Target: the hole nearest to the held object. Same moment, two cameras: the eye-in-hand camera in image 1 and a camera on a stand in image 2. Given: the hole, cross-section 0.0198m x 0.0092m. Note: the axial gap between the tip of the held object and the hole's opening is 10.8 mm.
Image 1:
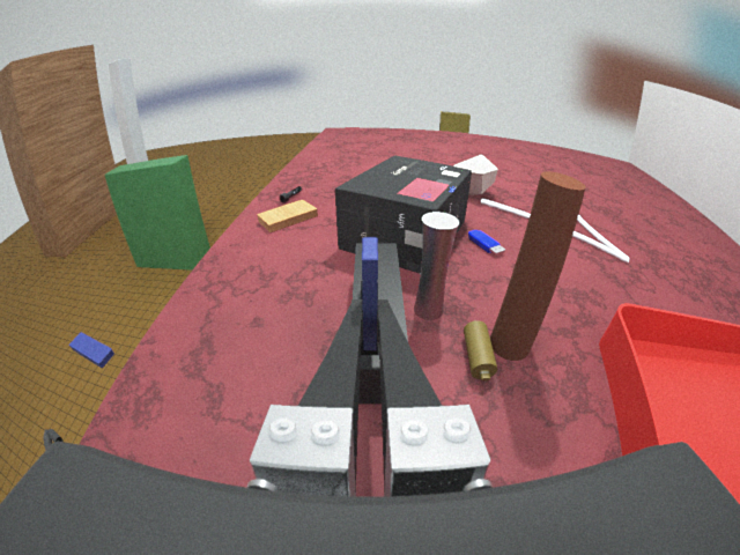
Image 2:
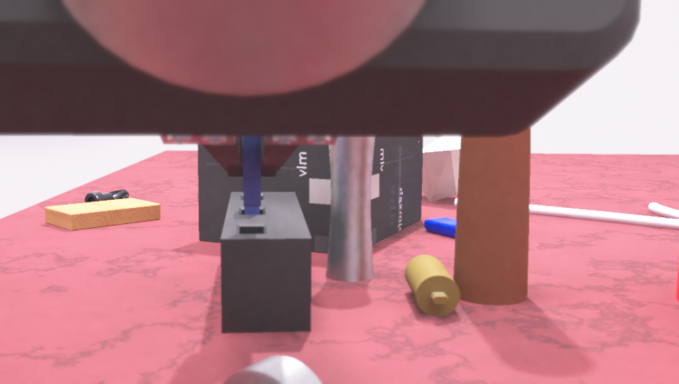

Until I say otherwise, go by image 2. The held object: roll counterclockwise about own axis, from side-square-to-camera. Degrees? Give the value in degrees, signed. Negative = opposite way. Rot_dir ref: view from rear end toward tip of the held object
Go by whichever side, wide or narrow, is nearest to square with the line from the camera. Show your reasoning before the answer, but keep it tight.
Across its tip, its midline runs from x=245, y=203 to x=259, y=203
Square to the camera, that would run from x=245, y=203 to x=259, y=203
So it's rolled about 0°
=> 0
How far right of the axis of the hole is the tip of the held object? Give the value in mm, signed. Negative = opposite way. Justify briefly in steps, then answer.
Tip at x=252, y=203, hole at x=251, y=228
Gap along the axis ≈ 10.8 mm
Pushed straight in, it lands at x=252, y=232
Its miss has a component of 1.0 px right
Scale that way ≈ 2.73 px/mm
Offset = 1.0 / 2.73 = 0.4 mm
=> 0.4
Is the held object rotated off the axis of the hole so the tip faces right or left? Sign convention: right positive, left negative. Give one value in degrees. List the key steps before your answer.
Tip at x=252, y=203
20 mm back along its center line: x=252, y=148
If it were straight, that would be at x=252, y=148
The difference has a component of 0.0 px right
At about 2.81 px/mm, that's 0.0 / 2.81 = 0.0 mm
Its rear end leans asin(0.0 / 20) = 0° that way
=> 0
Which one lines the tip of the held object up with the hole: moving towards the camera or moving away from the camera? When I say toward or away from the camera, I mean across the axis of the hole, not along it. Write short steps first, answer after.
Image 2: tip at x=252, y=203, hole at x=251, y=228
Image 1: tip at x=370, y=338, hole at x=369, y=340
Let g be the gap along the axis, d the offset away from image 2's camera, and s the offset to the right in image 2
s ≈ 0.4 mm
In image 2 it looks 9.1 mm out along the axis: 0.98 g + 0.18 d = 9.1
In image 1 it looks 0.9 mm out along the axis: 0.68 g + 0.74 d = 0.9
Solving: g = 10.9 mm, d = -8.8 mm
=> away
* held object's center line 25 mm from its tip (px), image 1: x=370, y=300
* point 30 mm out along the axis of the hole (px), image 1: x=369, y=298
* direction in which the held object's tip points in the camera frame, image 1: [0.00, 0.80, 0.60]
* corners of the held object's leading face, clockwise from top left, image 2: x=245, y=200, x=259, y=200, x=259, y=206, x=244, y=206
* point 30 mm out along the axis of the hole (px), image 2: x=251, y=148
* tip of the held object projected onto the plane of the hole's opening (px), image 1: x=370, y=352
